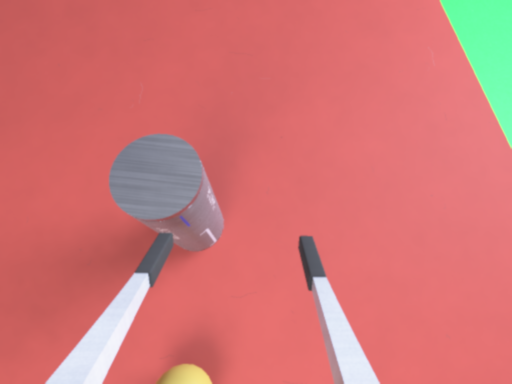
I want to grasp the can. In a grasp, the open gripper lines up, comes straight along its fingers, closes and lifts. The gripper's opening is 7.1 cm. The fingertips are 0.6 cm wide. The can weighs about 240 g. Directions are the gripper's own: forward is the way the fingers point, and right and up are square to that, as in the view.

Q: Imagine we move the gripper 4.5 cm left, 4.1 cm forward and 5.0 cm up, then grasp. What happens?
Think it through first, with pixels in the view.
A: Open fingertips: (113, 136) and (225, 139)
Their height above the table: 12.4 cm
Way in: clear.
The fingers overlap it by 1.5 cm from their tips.
They meet a corner or a slope.
That's too steep for friction to hold.
Answer: It slips out of the fingers as they lift.
